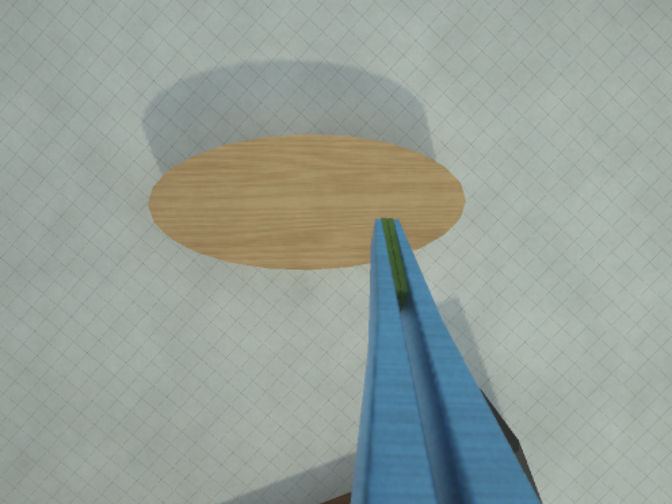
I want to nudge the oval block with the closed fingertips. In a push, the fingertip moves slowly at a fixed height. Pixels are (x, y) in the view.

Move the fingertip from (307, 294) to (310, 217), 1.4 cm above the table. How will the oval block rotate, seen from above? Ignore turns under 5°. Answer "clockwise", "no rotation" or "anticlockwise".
no rotation
